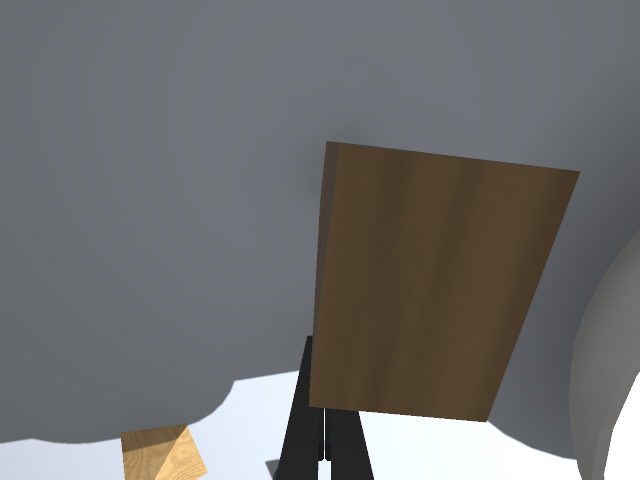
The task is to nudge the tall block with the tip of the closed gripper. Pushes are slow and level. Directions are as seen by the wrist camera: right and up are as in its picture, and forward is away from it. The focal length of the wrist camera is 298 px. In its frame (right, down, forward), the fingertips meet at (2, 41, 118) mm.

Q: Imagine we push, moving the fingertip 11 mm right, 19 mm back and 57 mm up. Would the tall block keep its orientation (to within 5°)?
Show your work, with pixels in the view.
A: The push goes from (324, 343) to (357, 190).
In the view, it goes mostly up.
The center of mass is at (358, 197). Projected to the push's height, it's at (345, 176).
The push's line passes right of the center of mass.
Pushing up, right of the center of mass, turns it counterclockwise.
Answer: No
